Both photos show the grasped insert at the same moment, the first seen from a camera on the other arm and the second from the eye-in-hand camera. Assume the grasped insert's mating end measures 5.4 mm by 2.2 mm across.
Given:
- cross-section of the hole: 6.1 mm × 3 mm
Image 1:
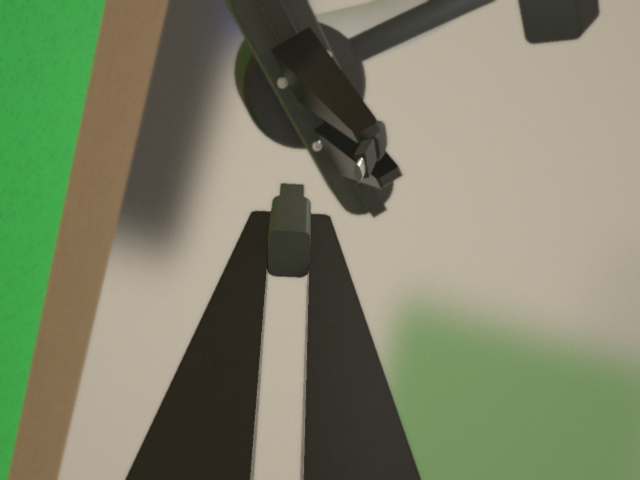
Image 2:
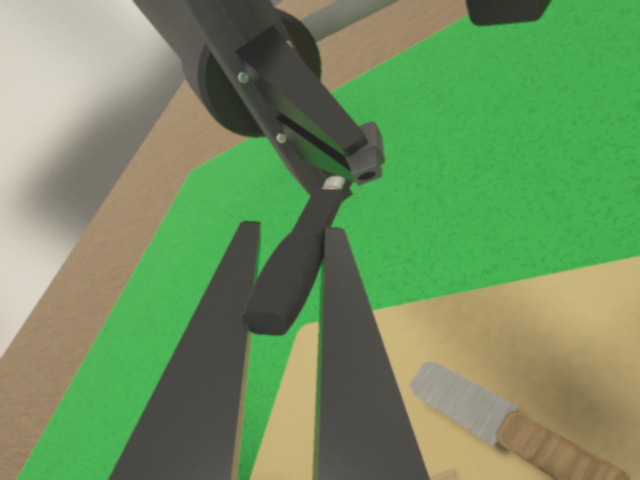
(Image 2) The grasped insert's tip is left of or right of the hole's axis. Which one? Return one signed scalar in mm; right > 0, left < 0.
-9.3

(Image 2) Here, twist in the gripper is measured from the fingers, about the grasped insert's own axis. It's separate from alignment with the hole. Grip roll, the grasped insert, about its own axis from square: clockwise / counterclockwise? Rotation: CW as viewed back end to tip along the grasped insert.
Counterclockwise

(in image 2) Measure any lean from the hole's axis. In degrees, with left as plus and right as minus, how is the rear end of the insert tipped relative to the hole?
+13.6°

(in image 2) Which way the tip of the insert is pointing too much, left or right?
It points too much to the right.

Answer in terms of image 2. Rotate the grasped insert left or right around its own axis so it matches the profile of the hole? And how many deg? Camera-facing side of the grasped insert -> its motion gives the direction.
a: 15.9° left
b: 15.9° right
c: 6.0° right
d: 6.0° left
a

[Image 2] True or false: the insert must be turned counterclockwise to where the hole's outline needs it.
True

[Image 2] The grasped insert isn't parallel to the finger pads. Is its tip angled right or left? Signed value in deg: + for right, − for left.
14.9

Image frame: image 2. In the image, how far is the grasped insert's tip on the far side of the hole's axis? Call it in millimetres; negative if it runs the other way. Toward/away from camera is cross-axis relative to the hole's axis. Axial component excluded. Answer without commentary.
-16.0

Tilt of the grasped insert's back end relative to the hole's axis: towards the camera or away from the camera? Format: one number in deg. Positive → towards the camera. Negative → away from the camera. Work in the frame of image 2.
8.8
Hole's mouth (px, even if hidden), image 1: (291, 199)
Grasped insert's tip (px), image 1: (357, 173)
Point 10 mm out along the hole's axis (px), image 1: (292, 180)
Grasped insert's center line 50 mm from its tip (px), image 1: (376, 137)
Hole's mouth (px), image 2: (366, 176)
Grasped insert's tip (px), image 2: (335, 179)
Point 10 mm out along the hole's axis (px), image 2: (368, 195)
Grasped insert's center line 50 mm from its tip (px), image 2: (278, 296)
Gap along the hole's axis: 22.1 mm
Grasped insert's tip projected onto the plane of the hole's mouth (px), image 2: (335, 135)
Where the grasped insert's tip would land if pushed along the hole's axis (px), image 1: (364, 213)

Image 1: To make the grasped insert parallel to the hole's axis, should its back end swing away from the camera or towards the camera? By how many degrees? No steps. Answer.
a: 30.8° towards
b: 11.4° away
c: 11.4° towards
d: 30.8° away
c

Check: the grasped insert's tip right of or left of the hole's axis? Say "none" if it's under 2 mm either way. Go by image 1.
Right

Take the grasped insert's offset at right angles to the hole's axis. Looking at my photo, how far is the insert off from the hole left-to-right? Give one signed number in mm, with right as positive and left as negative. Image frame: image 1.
+17.8 mm

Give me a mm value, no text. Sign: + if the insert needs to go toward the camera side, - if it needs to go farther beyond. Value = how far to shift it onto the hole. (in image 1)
5.2

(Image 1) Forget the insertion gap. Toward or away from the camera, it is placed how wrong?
Too far away from the camera
